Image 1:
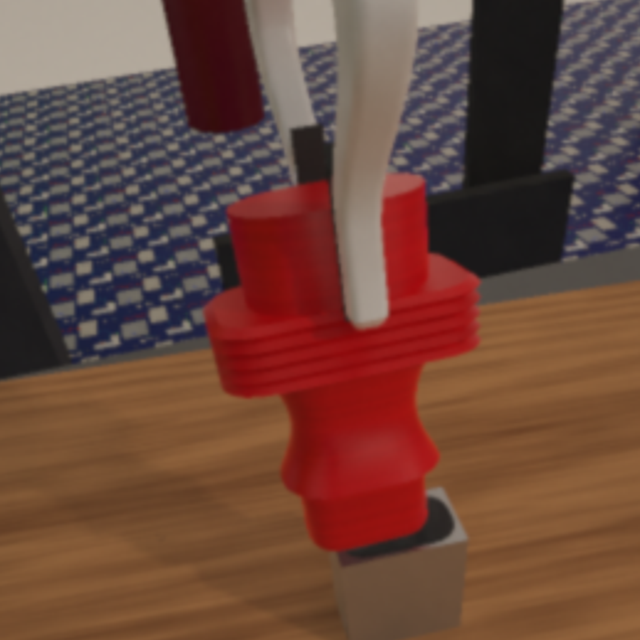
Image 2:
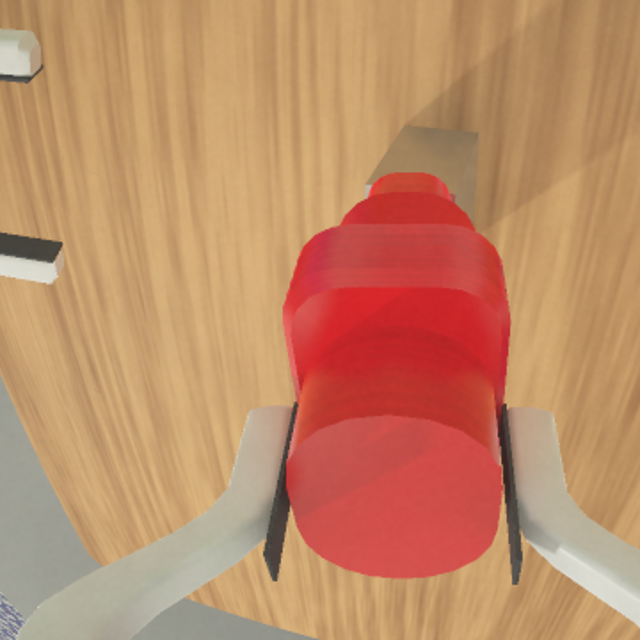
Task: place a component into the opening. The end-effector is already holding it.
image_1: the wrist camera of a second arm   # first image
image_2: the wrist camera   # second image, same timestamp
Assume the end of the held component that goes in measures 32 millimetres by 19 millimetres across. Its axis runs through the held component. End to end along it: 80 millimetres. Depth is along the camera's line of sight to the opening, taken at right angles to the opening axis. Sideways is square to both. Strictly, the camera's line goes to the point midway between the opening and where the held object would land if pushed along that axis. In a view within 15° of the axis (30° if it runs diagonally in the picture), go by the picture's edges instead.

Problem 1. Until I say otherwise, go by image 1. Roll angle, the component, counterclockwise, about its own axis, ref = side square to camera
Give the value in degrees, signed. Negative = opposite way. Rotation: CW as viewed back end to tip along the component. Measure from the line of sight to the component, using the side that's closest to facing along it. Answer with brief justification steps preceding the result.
Across its tip, its midline runs from [312, 537] to [420, 511]
Square to the camera, that would run from [311, 531] to [422, 517]
So it's rolled about 11° counterclockwise
Answer: 11
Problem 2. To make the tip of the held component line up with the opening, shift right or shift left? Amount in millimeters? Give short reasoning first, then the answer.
Tip at [366, 524], opening at [394, 525]
Gap along the axis ≈ 2.0 mm
Pushed straight in, it lands at [367, 529]
Its miss has a component of 27.1 px left
Scale that way ≈ 3.68 px/mm
Offset = 27.1 / 3.68 = 7.4 mm
Answer: Right, 7.4 mm
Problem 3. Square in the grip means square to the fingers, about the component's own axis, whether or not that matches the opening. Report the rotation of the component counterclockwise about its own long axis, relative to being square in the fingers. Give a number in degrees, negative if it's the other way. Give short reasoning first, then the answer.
Across its tip, its midline runs from [312, 537] to [420, 511]
Square in the fingers, that would run from [312, 537] to [420, 511]
So it's rolled about 0°
Answer: 0
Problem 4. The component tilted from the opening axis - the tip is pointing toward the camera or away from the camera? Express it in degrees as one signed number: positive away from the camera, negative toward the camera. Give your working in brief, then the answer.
Tip at [366, 524]
50 mm back along its center line: [343, 342]
If it were straight, that would be at [355, 361]
The difference has a component of 23.6 px away from the camera
At about 2.48 px/mm, that's 23.6 / 2.48 = 9.5 mm
Its back end leans asin(9.5 / 50) = 11° that way, so its tip points toward the camera
Answer: -11
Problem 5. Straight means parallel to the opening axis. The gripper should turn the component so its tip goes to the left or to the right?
So the tip goes to the left.
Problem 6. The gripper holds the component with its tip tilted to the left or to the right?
The tip is tilted to the right.
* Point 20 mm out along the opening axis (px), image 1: [392, 469]
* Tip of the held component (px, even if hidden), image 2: [410, 230]
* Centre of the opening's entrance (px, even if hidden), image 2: [409, 252]
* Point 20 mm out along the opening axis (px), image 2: [388, 299]
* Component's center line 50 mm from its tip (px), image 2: [402, 372]
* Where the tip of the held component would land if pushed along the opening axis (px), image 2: [412, 226]
